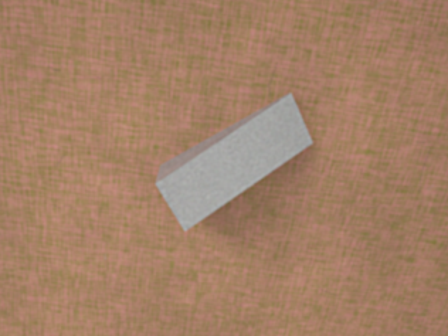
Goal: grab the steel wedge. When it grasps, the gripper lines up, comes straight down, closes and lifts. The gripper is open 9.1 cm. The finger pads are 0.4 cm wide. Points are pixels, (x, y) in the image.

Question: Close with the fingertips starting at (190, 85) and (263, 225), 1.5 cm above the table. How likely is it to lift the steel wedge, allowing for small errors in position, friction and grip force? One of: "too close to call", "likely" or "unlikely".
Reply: likely
